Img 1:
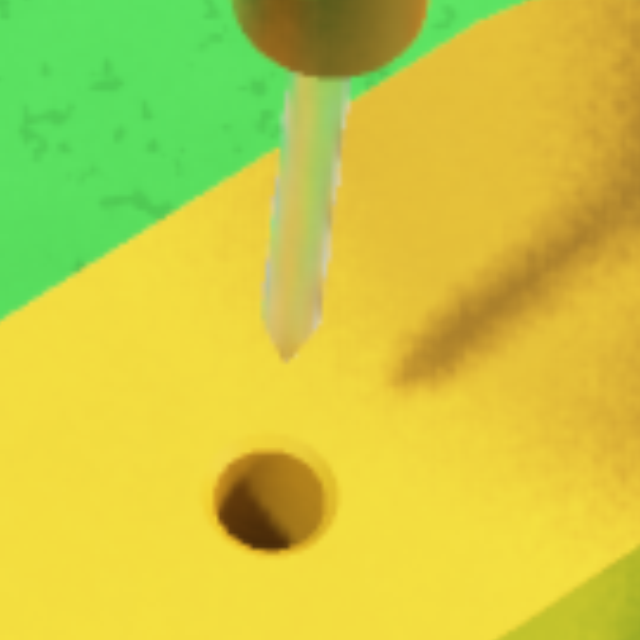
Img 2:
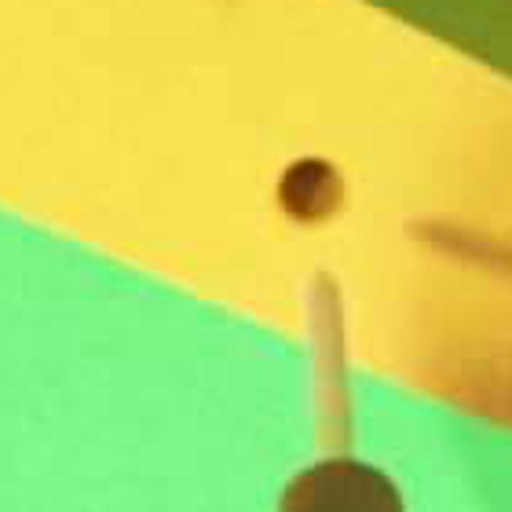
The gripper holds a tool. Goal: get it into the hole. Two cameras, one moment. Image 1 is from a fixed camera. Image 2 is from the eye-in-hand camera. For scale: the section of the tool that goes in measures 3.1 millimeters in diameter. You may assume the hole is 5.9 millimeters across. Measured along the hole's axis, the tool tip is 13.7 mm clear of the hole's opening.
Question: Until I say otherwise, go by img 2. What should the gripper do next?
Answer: It's lined up and straight, so push it straight in.
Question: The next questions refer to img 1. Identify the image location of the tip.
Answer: [285, 359]
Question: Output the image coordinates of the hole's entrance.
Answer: [270, 494]
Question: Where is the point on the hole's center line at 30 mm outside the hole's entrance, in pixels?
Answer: [305, 211]
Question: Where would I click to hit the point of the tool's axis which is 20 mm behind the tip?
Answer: [309, 157]
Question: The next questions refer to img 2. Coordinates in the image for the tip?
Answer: [321, 267]
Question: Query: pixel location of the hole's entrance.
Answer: [311, 192]
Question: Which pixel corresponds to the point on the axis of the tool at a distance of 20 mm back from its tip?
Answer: [330, 397]
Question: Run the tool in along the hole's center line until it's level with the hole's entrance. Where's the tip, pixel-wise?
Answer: [317, 189]
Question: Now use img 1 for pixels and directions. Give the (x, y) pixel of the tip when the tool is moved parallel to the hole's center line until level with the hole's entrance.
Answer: [269, 483]
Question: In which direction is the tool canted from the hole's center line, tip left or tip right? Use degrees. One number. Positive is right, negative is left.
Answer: 0.2
